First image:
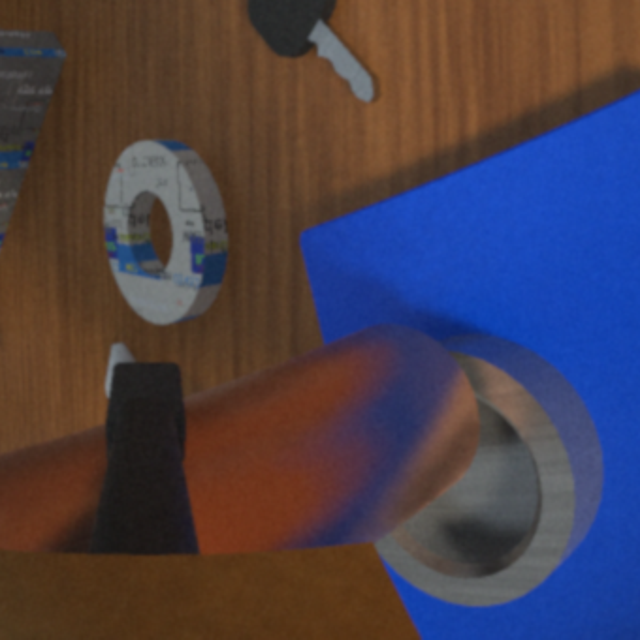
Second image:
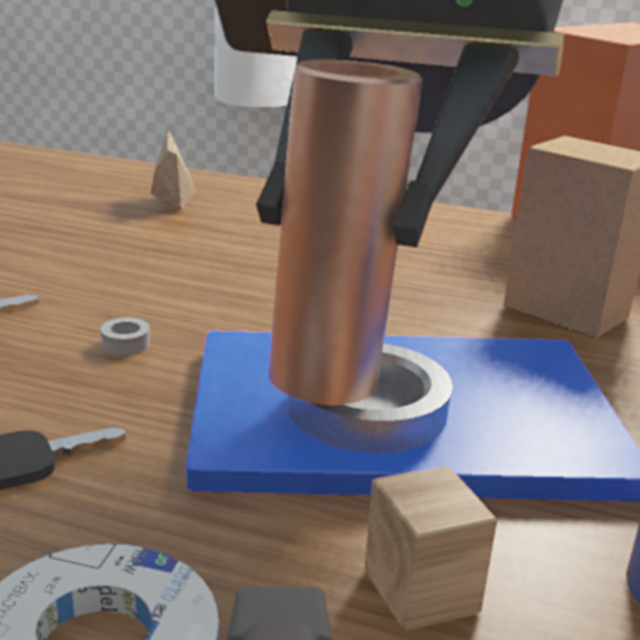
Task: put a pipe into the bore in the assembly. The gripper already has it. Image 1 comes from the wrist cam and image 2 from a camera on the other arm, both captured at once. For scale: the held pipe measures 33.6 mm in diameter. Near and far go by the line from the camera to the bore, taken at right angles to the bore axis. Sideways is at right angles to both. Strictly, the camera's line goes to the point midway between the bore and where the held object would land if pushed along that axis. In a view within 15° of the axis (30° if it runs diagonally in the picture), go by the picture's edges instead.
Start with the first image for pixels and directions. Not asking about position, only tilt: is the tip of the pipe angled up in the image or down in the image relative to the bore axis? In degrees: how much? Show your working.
Tip at (398, 413)
30 mm back along its center line: (278, 478)
If it were straight, that would be at (271, 468)
The difference has a component of 11.9 px down in the image
At about 6.37 px/mm, that's 11.9 / 6.37 = 1.9 mm
Its tail end leans asin(1.9 / 30) = 4° that way, so its tip points up in the image
Answer: Up, 4°
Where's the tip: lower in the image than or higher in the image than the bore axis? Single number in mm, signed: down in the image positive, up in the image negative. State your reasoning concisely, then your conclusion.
Tip at (398, 413), bore at (447, 484)
Gap along the axis ≈ 2.5 mm
Pushed straight in, it lands at (406, 409)
Its miss has a component of 86.0 px up in the image
Scale that way ≈ 5.35 px/mm
Offset = 86.0 / 5.35 = 16.1 mm
Answer: -16.1
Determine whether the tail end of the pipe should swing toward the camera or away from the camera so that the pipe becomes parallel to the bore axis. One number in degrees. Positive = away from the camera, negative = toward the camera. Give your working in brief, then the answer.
If it were straight, the pipe would be seen about 43° from end-on
It's seen about 42° from end-on
Its tail end leans 43 - 42 = 1° toward the camera, so its tip points away from the camera
Answer: +1
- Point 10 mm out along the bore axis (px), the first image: (412, 506)
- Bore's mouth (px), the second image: (369, 378)
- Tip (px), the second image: (322, 378)
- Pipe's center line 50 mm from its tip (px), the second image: (341, 219)
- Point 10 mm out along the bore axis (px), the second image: (372, 349)
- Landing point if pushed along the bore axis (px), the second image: (322, 385)
